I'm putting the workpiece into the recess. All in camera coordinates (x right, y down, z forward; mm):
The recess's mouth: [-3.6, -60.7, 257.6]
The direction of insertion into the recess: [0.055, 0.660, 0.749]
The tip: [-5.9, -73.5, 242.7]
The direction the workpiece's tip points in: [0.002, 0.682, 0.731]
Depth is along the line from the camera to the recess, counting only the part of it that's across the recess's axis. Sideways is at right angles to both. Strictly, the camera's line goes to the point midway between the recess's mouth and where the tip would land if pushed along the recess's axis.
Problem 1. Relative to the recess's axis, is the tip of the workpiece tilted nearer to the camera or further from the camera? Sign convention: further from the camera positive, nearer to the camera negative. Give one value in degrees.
-1.4
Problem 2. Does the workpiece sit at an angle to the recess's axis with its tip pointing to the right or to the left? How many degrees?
3.1° left
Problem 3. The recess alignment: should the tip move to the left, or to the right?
Right
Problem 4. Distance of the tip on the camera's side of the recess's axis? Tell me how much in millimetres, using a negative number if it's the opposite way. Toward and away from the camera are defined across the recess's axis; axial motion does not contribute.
0.2
